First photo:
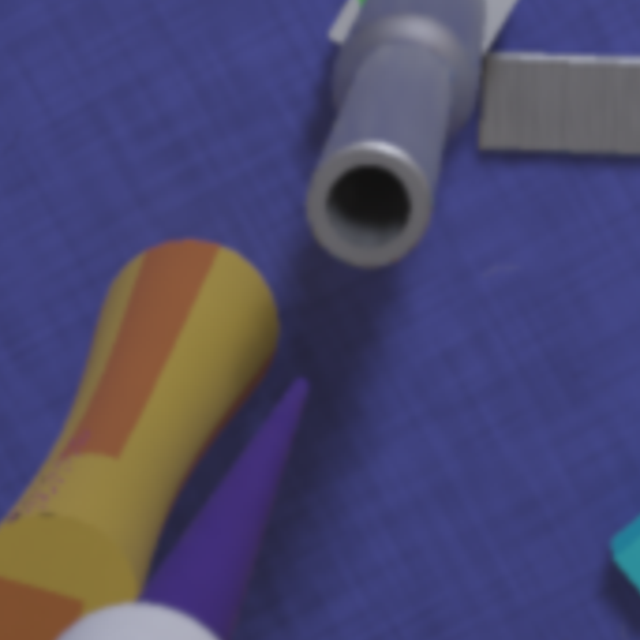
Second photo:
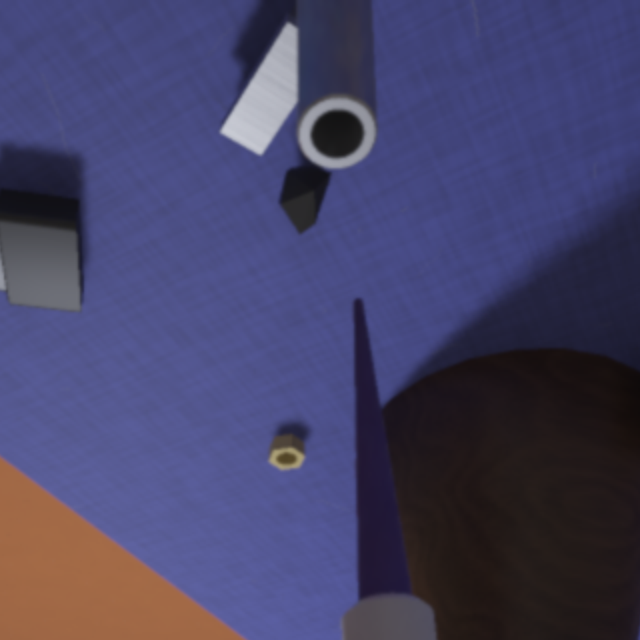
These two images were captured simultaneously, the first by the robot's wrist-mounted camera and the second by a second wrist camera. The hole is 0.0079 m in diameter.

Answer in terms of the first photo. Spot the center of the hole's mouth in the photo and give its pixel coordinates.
[368, 206]
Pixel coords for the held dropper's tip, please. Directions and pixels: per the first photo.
[300, 387]
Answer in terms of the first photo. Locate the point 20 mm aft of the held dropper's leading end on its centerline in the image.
[244, 500]
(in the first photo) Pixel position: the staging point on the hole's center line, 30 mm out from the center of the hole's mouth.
[334, 322]
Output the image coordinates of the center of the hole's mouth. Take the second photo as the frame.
[337, 134]
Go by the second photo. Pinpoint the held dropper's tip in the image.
[358, 301]
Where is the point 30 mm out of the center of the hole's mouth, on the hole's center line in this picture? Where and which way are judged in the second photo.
[340, 294]
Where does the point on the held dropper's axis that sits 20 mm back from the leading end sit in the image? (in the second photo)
[370, 433]
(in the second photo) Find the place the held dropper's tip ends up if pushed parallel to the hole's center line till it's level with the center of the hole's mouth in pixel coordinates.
[352, 113]
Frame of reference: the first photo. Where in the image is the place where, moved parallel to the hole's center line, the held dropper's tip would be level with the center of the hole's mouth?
[346, 240]
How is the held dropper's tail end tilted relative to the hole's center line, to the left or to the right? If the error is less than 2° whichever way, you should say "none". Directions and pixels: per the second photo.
right
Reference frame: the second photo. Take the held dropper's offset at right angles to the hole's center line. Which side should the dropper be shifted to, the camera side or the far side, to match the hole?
The far side, 3.0 mm.
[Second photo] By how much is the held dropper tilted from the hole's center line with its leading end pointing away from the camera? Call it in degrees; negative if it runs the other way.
-3
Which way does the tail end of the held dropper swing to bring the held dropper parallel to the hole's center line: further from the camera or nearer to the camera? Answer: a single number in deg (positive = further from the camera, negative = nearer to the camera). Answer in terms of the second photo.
-3
